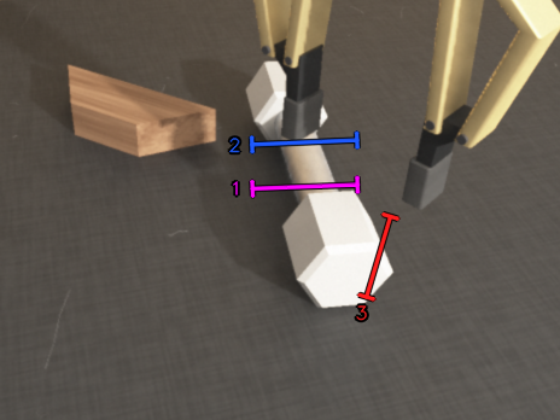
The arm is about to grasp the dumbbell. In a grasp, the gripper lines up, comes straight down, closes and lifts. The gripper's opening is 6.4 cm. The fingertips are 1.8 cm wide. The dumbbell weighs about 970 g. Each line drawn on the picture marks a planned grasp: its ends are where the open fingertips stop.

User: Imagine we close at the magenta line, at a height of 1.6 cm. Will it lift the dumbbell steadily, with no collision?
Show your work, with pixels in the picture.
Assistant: Open fingertips: (252, 188) and (357, 184)
Way in: clear.
The fingers overlap it by 1.8 cm from their tips.
Width at the pads: 2.3 cm
Once gripped, the pads press on it head-on.
Weight: about 970 g
Center of mass: (307, 165), 1.3 cm horizontally from the middle of where it's gripped
The pads can hold that.
Answer: Yes
